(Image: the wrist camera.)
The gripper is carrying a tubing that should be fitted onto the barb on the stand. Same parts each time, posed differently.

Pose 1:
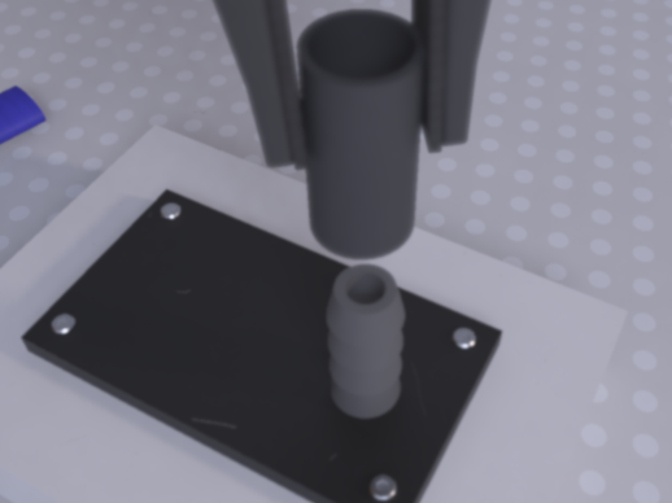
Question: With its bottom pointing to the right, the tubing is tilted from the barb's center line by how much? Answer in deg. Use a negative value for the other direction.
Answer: 0

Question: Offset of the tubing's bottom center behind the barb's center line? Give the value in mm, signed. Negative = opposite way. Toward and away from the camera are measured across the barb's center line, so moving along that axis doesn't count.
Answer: 3
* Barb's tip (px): (365, 288)
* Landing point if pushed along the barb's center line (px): (362, 269)
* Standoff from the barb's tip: 11 mm

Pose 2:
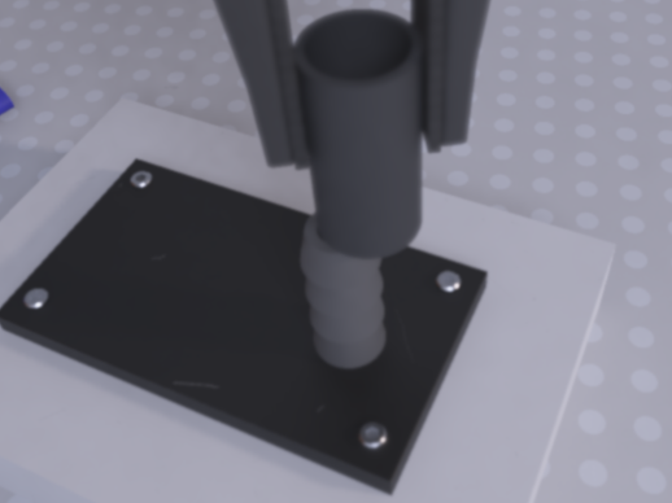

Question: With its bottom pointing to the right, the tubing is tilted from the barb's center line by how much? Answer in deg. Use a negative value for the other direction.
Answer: 0
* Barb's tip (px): (337, 228)
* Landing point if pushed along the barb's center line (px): (370, 227)
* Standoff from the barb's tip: 2 mm
